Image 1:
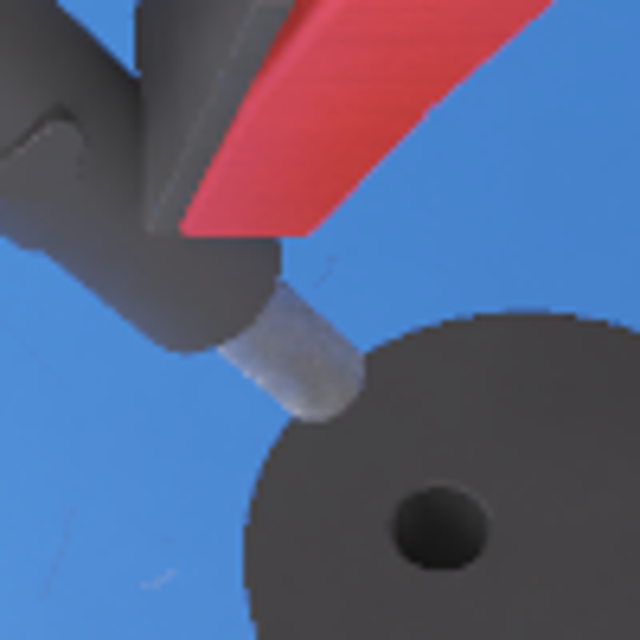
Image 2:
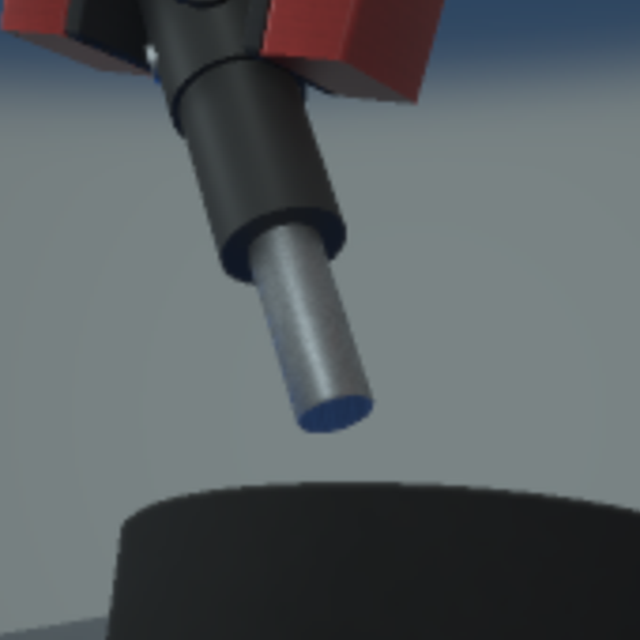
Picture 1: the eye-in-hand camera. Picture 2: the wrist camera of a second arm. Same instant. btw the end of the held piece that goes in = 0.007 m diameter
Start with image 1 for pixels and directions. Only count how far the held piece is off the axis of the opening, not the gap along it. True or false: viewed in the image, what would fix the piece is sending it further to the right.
True

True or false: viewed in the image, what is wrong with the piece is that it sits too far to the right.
False

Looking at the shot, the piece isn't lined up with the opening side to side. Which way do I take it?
Right

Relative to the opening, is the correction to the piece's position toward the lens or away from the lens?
Toward the lens

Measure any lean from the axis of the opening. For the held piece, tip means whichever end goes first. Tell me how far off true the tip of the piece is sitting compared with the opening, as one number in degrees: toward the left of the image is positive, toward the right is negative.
-21.8°

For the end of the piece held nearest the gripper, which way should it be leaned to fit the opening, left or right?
right

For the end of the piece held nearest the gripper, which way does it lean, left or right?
left
